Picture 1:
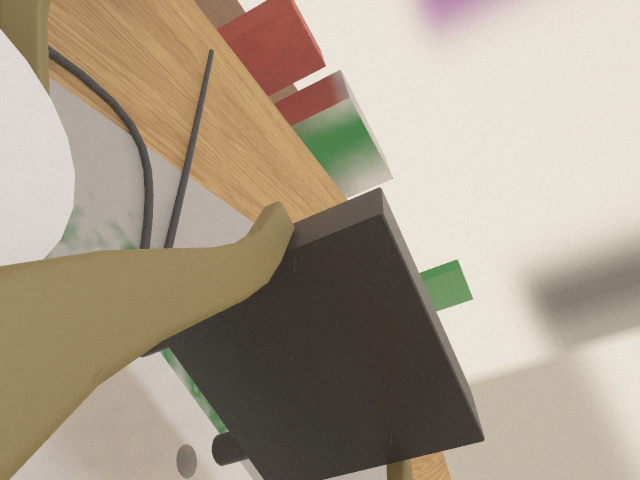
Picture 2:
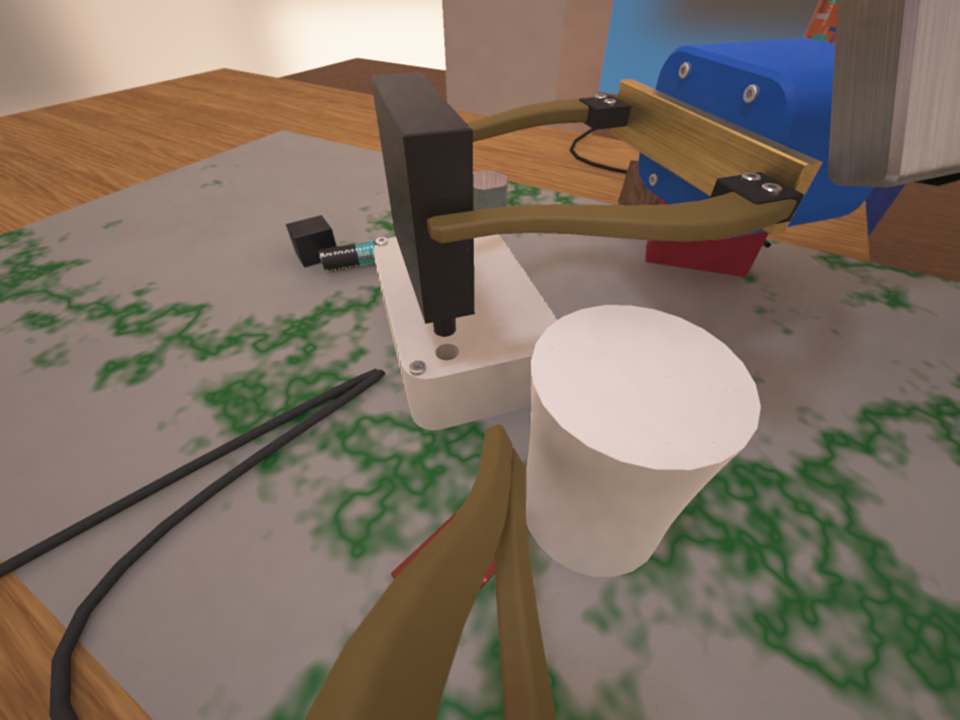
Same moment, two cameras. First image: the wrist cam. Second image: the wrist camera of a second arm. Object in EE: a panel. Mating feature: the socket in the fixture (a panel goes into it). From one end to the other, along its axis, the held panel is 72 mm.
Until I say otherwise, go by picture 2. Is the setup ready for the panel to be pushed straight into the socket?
Yes. It's lined up and straight, so guide it straight in.
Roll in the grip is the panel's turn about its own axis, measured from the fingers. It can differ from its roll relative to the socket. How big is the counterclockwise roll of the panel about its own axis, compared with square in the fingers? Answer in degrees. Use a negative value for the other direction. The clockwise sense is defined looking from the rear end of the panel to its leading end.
0.0
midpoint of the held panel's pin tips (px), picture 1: [181, 399]
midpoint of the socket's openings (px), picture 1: [147, 411]
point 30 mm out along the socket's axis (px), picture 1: [238, 381]
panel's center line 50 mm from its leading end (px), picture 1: [347, 345]
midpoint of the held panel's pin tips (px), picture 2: [432, 298]
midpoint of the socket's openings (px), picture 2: [435, 319]
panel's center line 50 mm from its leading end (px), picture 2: [420, 175]
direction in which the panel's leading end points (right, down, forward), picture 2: [0.00, 0.71, 0.70]
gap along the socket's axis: 11.6 mm
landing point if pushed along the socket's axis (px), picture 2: [435, 320]
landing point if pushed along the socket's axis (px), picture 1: [147, 410]
